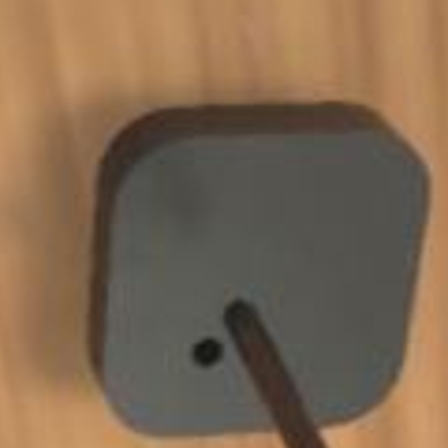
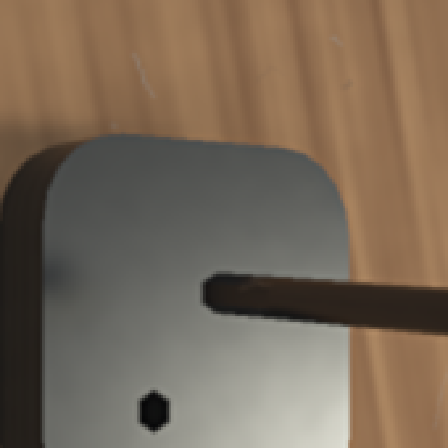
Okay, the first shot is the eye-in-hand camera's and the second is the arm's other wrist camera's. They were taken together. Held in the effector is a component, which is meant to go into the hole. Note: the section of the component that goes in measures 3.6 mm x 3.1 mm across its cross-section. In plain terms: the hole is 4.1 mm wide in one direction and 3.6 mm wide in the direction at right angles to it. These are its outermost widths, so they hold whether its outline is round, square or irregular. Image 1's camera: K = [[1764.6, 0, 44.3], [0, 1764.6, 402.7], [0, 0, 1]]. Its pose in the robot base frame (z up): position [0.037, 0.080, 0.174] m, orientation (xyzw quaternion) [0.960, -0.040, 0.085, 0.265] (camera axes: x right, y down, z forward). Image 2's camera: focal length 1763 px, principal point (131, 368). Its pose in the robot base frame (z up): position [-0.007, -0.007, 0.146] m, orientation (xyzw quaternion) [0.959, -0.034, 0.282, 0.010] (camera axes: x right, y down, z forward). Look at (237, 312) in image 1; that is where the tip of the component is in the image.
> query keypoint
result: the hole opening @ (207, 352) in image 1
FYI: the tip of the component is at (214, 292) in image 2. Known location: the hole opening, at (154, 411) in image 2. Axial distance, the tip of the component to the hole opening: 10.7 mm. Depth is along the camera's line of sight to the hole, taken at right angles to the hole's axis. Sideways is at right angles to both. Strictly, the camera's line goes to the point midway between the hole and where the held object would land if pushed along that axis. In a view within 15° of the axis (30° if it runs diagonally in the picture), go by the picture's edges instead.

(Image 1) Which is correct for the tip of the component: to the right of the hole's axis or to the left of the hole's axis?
Right
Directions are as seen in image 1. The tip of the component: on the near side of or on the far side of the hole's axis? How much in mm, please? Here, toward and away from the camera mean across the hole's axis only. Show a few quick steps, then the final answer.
Image 1: tip at (237, 312), hole at (207, 352)
Image 2: tip at (214, 292), hole at (154, 411)
Let g be the gap along the axis, d the offset away from image 1's camera, and s the offset to the right in image 1
s ≈ 4.9 mm
In image 1 it looks -2.2 mm out along the axis: 0.55 g + 0.84 d - 0.02 s = -2.2
In image 2 it looks -10.6 mm across the axis (down is positive): 0.84 d - 0.55 s = -10.6
Solving: g = 10.6 mm, d = -9.4 mm
Answer: Near side, 9.4 mm
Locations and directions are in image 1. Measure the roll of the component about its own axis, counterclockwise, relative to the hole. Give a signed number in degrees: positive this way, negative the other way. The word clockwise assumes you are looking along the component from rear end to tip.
0
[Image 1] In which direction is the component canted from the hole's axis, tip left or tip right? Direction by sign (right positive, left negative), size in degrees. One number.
2
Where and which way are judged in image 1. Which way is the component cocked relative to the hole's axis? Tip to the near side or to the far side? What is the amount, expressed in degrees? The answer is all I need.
Near side, 4°
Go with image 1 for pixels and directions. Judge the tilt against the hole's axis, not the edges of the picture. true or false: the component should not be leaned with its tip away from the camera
false
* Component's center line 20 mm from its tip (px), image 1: (295, 425)
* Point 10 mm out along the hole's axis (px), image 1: (232, 397)
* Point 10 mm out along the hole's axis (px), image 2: (216, 413)
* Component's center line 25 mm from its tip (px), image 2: (405, 308)
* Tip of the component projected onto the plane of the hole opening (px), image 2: (147, 297)
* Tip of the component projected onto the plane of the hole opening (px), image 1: (210, 266)
